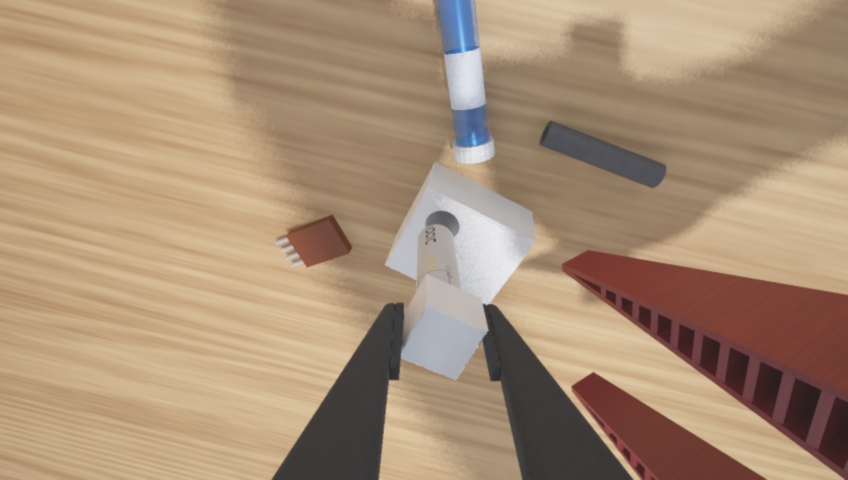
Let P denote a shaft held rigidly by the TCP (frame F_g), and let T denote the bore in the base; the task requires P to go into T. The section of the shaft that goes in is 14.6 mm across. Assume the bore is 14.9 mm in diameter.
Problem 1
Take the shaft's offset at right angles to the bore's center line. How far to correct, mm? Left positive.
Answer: -1 mm
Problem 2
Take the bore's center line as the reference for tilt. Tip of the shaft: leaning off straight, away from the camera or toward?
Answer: Away
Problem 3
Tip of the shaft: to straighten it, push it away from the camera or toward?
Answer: Toward
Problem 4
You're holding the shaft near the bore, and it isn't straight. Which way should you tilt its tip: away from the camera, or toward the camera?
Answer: toward
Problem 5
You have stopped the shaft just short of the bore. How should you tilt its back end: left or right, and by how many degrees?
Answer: Left, 6°
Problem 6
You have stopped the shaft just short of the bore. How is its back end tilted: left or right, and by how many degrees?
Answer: Right, 6°
